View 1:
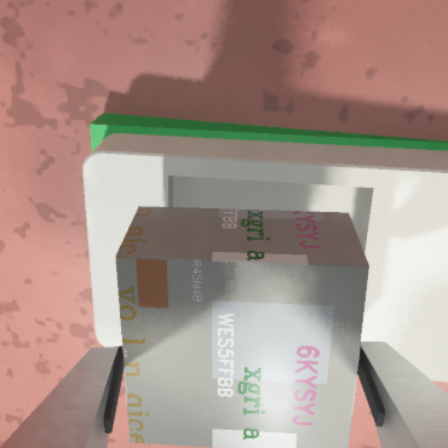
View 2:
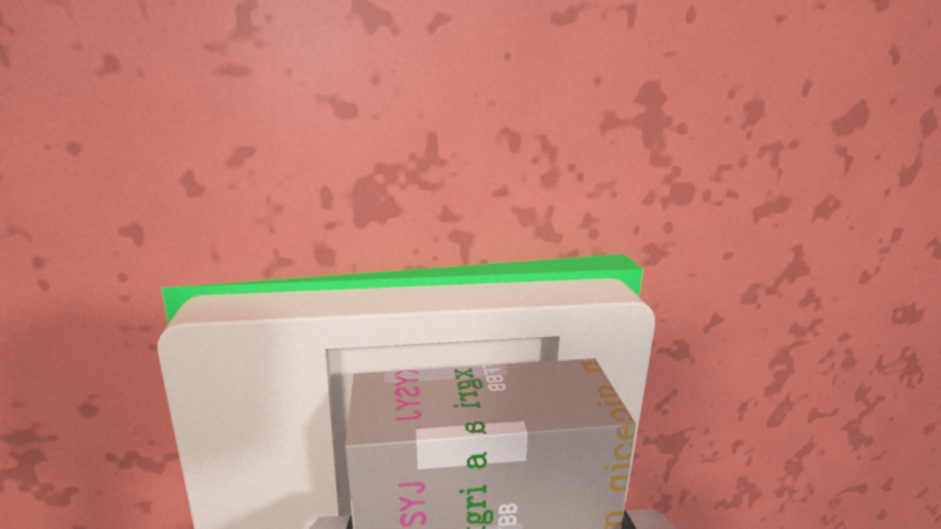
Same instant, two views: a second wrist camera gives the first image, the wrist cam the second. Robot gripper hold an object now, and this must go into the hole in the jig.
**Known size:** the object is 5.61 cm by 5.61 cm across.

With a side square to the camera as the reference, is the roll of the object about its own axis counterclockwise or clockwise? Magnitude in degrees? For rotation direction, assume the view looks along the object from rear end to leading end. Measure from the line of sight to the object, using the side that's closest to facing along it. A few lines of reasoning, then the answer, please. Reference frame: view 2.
Across its leading end, its midline runs from (362, 470) to (585, 452)
Square to the camera, that would run from (364, 484) to (585, 438)
So it's rolled about 9° clockwise
So: Clockwise, 9 degrees
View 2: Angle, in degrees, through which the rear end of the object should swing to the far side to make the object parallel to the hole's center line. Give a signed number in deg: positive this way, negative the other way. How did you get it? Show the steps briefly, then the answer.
If it were straight, the object would be seen about 42° from end-on
It's seen about 42° from end-on
Its rear end leans 42 - 42 = 0°
So: 0
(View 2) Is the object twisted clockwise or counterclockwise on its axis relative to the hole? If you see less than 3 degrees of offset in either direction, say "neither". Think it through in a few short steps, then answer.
Across its leading end, its midline runs from (362, 470) to (585, 452)
Matched to the hole, that would run from (361, 468) to (584, 454)
So it's rolled about 1° counterclockwise
So: neither
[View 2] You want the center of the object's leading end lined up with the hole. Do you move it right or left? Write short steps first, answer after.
Leading end at (475, 461), hole at (445, 438)
Gap along the axis ≈ 11.8 mm
Pushed straight in, it lands at (468, 431)
Its miss has a component of 24.4 px right
Scale that way ≈ 3.74 px/mm
Offset = 24.4 / 3.74 = 6.5 mm
So: Left
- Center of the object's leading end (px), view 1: (240, 296)
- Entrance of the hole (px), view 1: (263, 268)
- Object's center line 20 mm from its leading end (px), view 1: (239, 347)
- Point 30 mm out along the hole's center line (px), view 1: (262, 339)
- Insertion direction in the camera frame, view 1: [0.10, -0.33, 0.94]
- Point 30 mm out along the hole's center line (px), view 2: (461, 526)
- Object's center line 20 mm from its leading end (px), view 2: (488, 525)
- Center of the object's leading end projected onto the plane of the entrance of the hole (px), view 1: (243, 272)
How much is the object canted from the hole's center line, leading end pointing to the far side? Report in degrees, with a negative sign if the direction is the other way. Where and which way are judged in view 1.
1
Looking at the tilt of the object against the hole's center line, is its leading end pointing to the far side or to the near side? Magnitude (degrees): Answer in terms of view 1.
Far side, 1 degree
